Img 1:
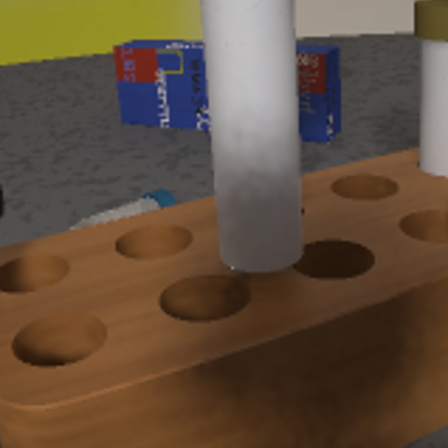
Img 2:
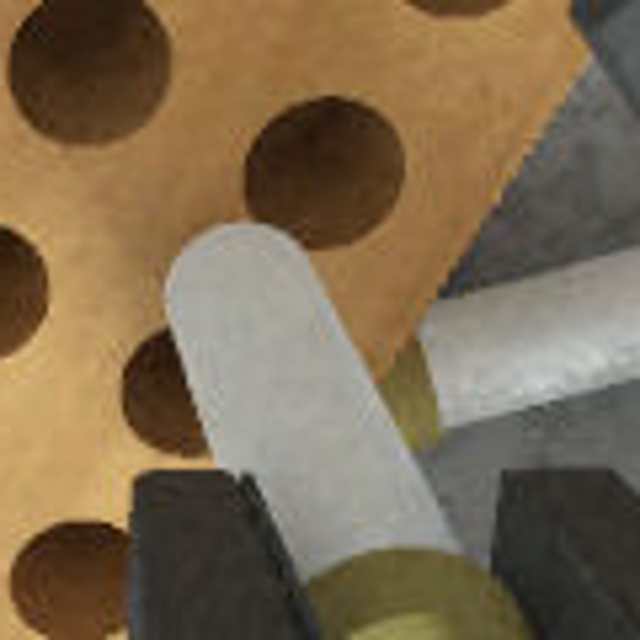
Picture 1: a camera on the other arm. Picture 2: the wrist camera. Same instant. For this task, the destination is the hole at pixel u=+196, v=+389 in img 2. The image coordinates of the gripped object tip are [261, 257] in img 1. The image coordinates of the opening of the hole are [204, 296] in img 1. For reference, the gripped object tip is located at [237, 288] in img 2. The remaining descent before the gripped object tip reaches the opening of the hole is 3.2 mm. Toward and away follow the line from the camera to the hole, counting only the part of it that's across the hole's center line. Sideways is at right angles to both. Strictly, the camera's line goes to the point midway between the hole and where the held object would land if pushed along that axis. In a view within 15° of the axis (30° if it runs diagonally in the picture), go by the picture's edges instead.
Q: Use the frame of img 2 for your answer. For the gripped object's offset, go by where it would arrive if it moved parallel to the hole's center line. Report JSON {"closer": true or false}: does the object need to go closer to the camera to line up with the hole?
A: {"closer": false}

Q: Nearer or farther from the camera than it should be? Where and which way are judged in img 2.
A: nearer

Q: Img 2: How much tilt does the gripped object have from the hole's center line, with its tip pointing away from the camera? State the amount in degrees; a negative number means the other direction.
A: 0
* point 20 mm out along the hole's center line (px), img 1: [195, 197]
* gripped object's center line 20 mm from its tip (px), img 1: [256, 160]
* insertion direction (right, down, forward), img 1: [0.06, 0.92, 0.40]
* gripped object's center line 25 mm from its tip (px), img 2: [279, 388]
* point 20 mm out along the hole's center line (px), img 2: [223, 473]
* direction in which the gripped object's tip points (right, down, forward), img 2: [0.02, -0.44, 0.90]
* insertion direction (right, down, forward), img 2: [0.02, -0.44, 0.90]
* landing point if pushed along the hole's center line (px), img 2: [232, 277]
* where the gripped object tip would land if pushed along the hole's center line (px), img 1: [262, 271]

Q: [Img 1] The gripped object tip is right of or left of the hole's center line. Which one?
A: right

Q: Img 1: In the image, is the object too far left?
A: No
